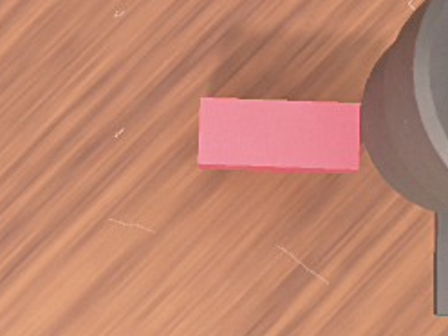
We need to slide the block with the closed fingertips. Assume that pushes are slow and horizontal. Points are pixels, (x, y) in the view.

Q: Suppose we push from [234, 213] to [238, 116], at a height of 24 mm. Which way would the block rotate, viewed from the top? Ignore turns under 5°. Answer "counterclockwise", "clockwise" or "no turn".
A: clockwise
